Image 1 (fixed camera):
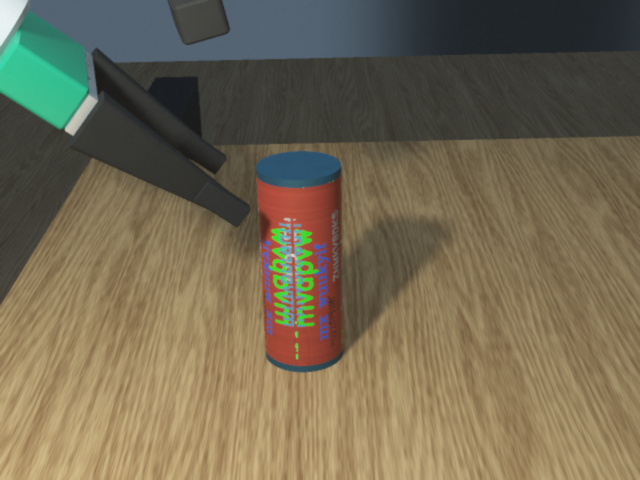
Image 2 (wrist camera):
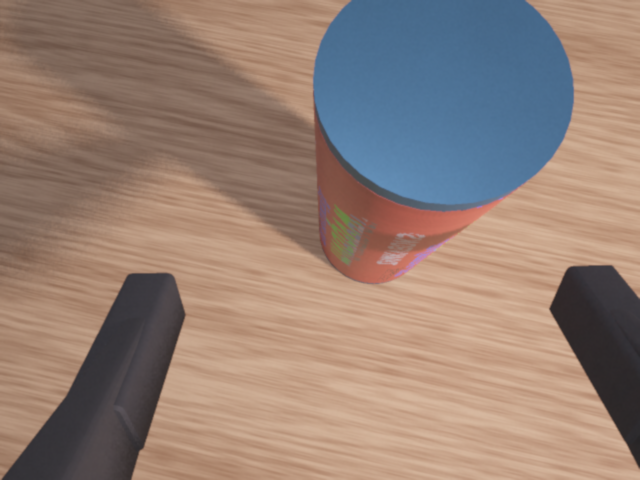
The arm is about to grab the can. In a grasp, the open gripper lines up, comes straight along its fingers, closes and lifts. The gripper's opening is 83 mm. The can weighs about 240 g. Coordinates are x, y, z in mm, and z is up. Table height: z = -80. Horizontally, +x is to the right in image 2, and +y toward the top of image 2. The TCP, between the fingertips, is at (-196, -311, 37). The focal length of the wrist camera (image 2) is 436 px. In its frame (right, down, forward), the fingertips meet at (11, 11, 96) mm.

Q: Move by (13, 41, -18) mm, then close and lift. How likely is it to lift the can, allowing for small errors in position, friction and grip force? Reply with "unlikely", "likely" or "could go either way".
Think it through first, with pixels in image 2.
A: Open fingertips: (257, 154) and (551, 148)
Their height above the table: 99 mm
Way in: clear.
The fingers overlap it by 39 mm from their tips.
Width at the pads: 52 mm
Once gripped, the pads press on it head-on.
Weight: about 240 g
Center of mass: (392, 188)
The pads can hold that.
Answer: likely

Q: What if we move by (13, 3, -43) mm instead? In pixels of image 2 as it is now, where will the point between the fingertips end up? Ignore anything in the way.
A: (395, 294)

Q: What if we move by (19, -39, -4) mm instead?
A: (459, 477)

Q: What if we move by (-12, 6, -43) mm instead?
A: (318, 285)

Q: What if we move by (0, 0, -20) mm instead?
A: (360, 299)

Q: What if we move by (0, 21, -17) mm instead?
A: (359, 221)

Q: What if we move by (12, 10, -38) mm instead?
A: (393, 270)

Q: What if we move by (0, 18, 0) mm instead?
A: (366, 211)
